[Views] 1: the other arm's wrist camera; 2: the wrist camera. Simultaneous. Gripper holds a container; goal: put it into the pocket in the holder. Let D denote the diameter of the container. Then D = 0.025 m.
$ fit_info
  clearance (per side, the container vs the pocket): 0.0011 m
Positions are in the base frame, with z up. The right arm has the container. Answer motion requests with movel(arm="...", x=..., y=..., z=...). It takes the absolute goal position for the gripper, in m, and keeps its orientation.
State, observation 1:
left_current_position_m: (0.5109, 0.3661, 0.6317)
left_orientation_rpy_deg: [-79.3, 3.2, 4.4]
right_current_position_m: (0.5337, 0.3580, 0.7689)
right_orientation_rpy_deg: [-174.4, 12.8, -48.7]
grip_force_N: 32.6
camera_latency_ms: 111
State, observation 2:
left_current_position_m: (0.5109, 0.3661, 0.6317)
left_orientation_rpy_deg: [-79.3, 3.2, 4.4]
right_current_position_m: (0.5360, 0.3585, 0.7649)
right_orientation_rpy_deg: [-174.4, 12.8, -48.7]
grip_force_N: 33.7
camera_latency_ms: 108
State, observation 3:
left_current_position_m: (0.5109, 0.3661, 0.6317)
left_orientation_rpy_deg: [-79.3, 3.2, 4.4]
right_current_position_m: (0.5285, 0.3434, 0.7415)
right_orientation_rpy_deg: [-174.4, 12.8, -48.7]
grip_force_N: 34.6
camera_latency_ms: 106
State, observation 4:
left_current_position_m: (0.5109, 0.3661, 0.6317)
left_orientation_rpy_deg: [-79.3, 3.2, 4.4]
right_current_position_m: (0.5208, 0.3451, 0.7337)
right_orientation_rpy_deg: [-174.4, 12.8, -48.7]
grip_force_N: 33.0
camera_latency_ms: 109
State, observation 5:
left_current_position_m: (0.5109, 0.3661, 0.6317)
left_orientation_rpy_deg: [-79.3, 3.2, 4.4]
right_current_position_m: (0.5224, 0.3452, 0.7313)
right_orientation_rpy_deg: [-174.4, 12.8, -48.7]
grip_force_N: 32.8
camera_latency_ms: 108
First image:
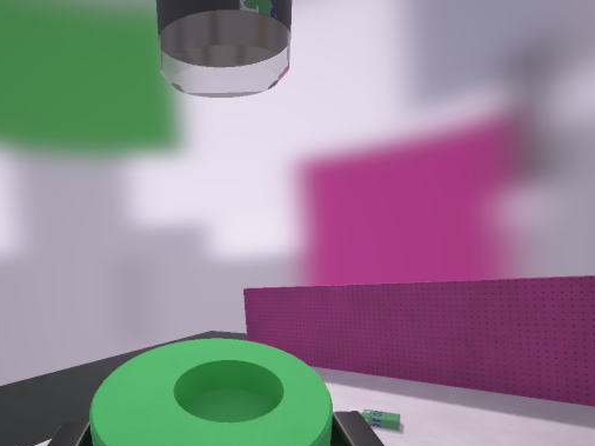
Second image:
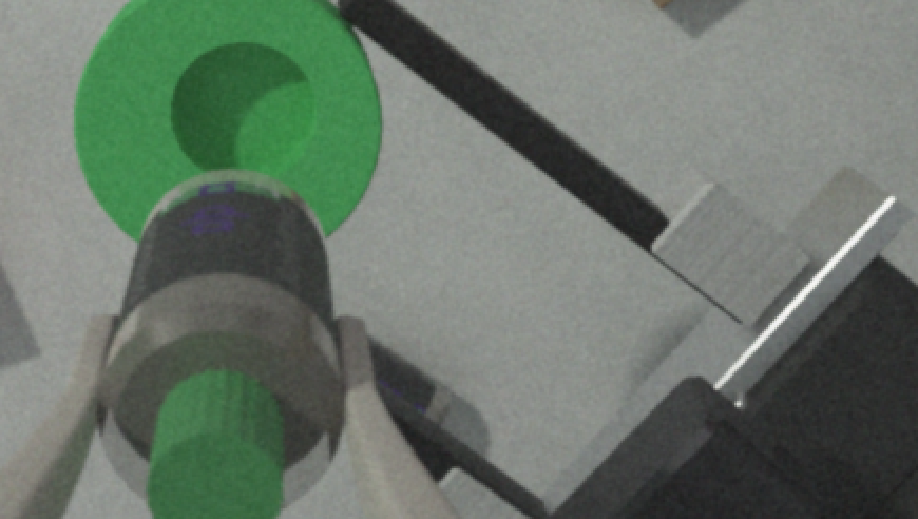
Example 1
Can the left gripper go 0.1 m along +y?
movel(arm="left", x=0.5109, y=0.4661, z=0.6317)
